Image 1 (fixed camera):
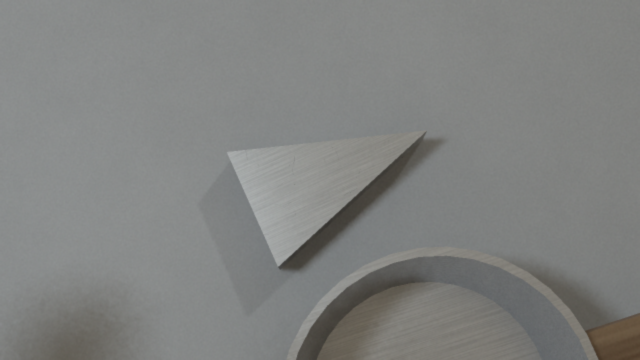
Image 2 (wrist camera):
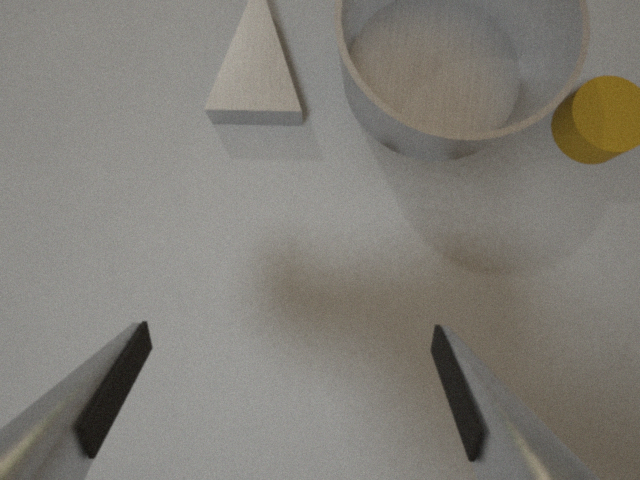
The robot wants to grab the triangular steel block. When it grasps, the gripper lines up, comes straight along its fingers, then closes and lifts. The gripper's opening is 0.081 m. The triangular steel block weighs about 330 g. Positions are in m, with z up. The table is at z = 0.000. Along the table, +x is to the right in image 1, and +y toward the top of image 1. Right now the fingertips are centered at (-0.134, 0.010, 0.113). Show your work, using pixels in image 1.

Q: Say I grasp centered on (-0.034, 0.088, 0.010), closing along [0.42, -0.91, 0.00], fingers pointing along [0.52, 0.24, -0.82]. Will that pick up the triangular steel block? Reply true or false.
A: Open fingertips: (236, 118) and (313, 287)
Their height above the table: 0.010 m
Way in: clear.
The fingers overlap it by 0.014 m from their tips.
Width at the pads: 0.053 m
Once gripped, the pads press on it head-on.
Weight: about 330 g
Center of mass: (311, 185)
The pads can hold that.
Answer: true
